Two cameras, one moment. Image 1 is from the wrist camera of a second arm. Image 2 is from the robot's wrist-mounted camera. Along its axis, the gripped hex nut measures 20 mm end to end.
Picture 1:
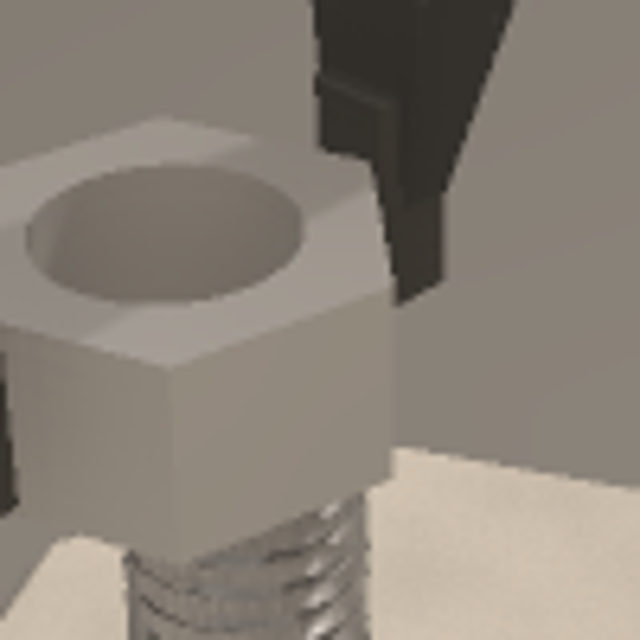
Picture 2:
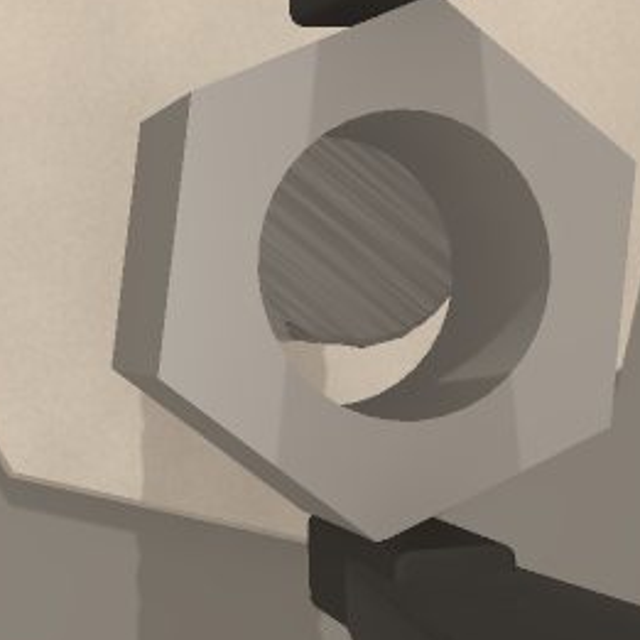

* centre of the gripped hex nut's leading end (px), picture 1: (174, 421)
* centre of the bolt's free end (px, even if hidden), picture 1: (240, 435)
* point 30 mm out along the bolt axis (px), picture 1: (228, 152)
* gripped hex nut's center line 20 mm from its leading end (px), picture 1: (164, 235)
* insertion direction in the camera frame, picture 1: [0.06, 0.86, 0.51]
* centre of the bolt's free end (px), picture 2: (361, 223)
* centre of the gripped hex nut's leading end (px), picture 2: (327, 271)
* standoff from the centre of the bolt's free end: 1.8 mm
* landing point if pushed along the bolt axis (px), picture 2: (321, 271)
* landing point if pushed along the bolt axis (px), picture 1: (175, 436)
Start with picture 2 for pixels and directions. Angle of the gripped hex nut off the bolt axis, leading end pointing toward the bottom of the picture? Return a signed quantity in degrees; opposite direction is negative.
1
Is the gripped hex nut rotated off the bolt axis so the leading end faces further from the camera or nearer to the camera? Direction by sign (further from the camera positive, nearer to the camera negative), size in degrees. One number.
0
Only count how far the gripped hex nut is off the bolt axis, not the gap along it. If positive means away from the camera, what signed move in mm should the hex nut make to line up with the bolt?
+4.4 mm
